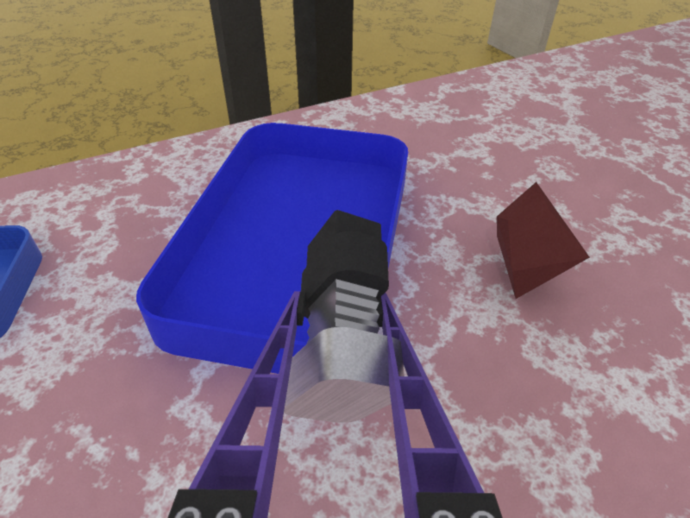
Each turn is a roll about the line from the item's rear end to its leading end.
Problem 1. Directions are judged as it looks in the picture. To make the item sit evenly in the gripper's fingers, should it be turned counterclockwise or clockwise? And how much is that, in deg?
26° counterclockwise
